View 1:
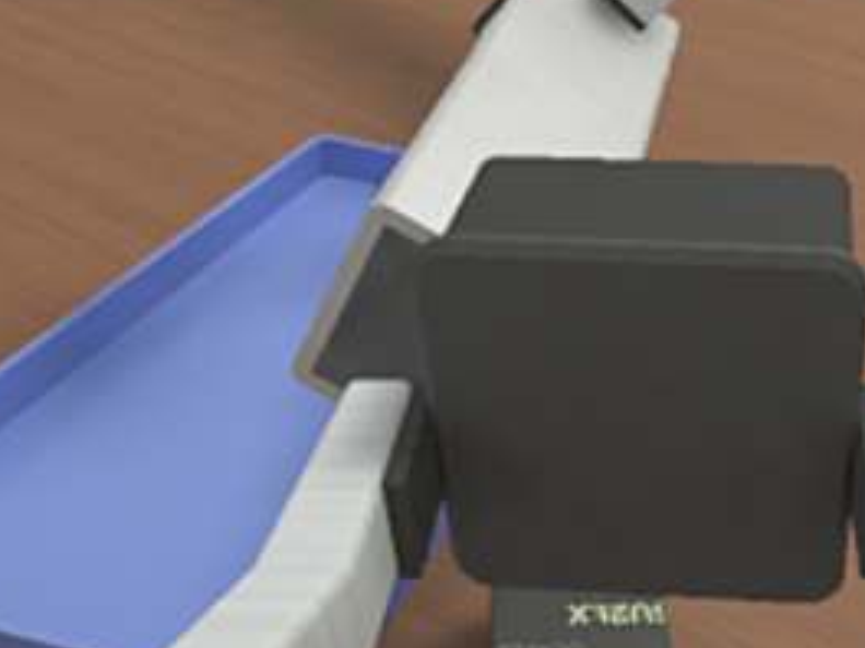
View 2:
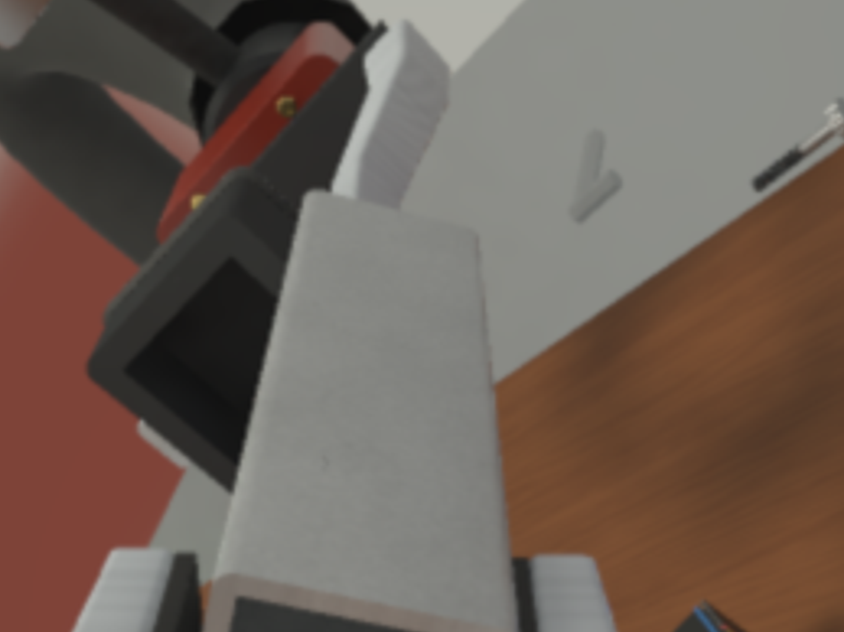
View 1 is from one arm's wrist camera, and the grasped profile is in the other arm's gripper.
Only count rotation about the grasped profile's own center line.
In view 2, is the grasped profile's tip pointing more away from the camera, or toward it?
Away
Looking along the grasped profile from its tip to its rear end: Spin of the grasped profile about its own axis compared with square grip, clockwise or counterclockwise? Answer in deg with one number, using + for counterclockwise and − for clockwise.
13.2
